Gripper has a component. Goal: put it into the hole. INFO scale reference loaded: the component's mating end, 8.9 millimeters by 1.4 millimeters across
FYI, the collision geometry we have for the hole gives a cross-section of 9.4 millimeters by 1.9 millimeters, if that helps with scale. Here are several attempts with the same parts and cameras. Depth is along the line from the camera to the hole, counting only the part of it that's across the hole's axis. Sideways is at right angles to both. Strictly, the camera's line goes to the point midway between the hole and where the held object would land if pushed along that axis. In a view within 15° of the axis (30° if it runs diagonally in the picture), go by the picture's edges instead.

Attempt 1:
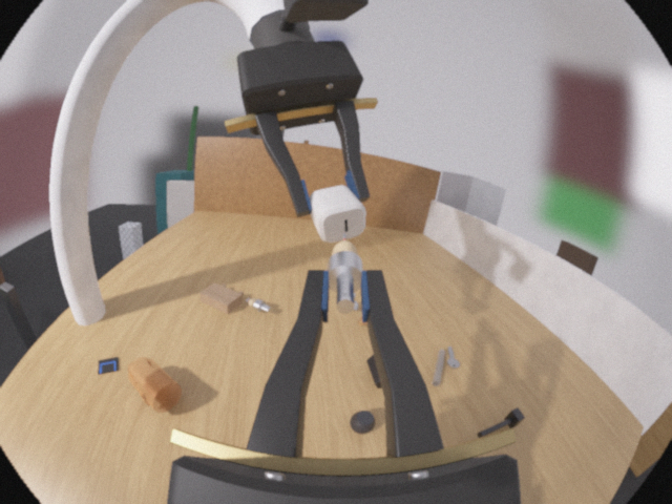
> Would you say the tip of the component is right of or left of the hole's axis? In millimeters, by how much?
left, 5.0 mm
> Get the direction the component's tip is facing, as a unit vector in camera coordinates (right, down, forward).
[0.02, -0.68, 0.73]
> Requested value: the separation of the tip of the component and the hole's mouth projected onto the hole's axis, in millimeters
10.3 mm

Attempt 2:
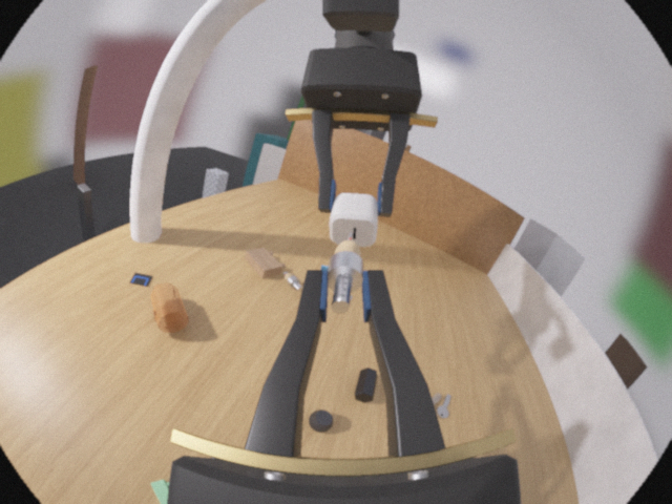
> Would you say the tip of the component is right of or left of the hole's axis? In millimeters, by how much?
left, 2.6 mm
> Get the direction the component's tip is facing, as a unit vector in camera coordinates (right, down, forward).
[0.13, -0.70, 0.70]
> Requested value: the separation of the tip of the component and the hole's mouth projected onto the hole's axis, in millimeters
12.0 mm

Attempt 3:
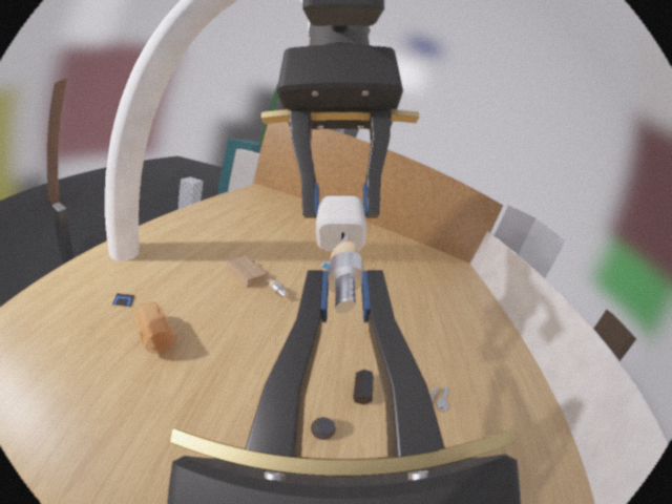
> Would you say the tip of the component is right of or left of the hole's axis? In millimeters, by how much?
right, 0.7 mm
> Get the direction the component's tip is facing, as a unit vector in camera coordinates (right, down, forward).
[0.02, -0.68, 0.73]
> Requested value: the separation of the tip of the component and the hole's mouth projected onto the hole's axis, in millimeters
4.9 mm

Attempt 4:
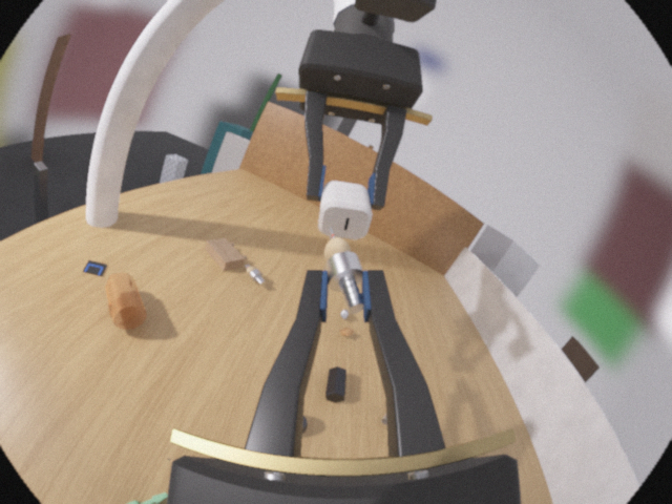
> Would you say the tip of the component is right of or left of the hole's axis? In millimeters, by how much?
left, 9.0 mm
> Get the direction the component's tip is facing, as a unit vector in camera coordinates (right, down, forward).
[-0.26, -0.79, 0.56]
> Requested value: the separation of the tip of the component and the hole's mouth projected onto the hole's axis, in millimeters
8.0 mm

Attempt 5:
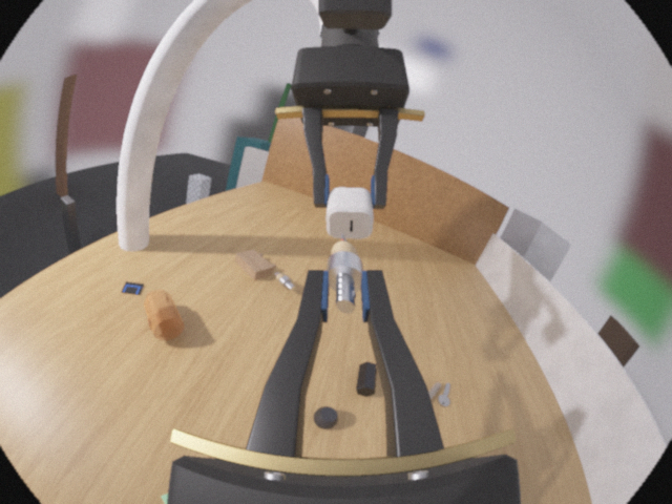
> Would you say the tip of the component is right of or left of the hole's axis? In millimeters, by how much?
left, 3.9 mm
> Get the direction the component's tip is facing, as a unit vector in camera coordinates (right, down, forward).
[0.02, -0.68, 0.73]
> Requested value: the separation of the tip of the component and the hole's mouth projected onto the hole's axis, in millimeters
16.8 mm

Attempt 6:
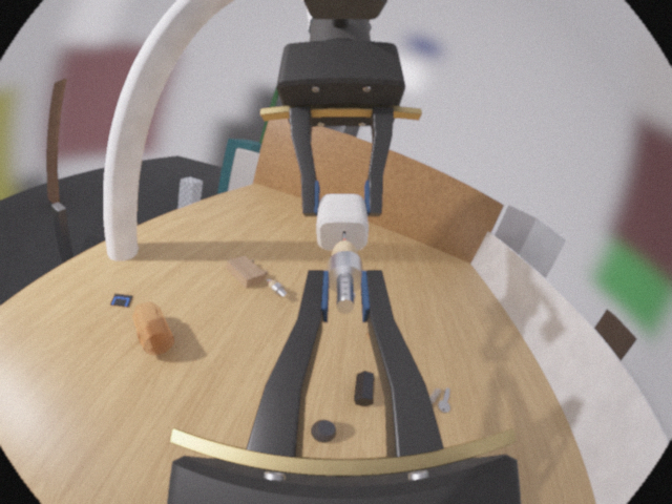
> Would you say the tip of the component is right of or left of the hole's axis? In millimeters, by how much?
0.0 mm
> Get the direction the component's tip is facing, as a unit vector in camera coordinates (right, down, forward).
[0.02, -0.68, 0.73]
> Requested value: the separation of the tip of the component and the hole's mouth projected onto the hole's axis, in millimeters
1.6 mm
